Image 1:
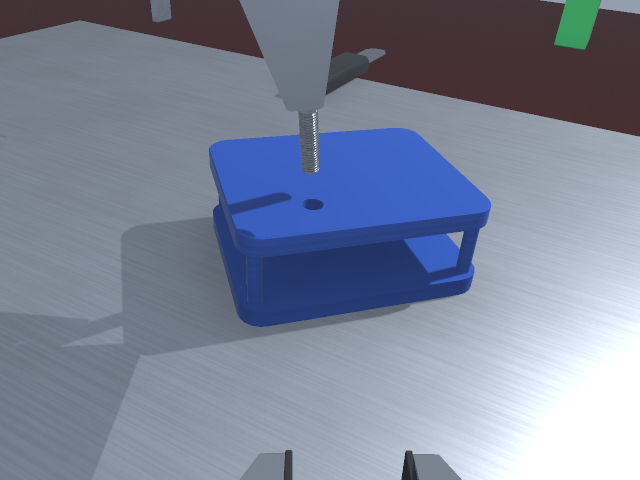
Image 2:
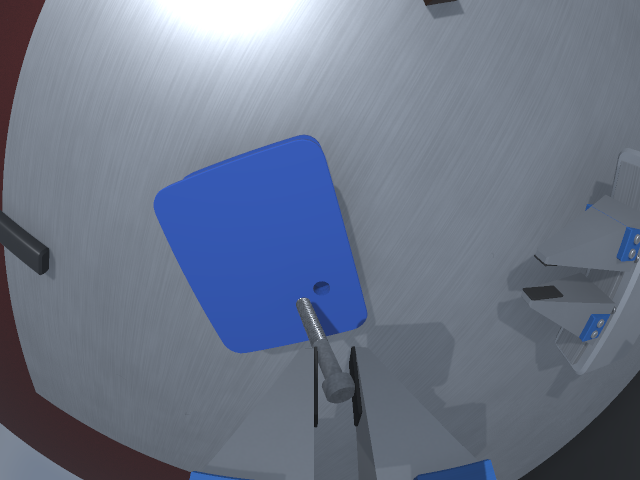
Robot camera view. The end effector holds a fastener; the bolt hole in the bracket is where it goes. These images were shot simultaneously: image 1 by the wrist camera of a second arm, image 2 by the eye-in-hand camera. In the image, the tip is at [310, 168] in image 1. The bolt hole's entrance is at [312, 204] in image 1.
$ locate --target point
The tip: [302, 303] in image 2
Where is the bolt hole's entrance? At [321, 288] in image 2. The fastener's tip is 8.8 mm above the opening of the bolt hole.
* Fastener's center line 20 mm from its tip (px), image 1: [308, 117]
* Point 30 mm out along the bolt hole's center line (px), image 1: [317, 115]
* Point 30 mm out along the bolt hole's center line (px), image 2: [325, 336]
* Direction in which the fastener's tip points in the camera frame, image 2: [-0.30, -0.44, 0.85]
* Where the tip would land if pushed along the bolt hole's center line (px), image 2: [303, 290]
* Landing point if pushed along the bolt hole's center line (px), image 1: [309, 192]
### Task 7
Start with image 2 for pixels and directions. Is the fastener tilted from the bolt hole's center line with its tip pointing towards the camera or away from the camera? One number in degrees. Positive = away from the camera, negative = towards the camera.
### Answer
-5
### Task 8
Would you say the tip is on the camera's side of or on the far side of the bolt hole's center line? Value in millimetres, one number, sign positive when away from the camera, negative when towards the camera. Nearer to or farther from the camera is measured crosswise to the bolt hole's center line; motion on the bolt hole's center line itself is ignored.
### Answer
+1
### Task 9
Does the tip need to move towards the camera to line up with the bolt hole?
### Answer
Yes
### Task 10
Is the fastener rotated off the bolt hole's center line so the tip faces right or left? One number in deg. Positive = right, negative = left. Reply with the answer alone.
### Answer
-15
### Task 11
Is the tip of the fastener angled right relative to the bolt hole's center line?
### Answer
No
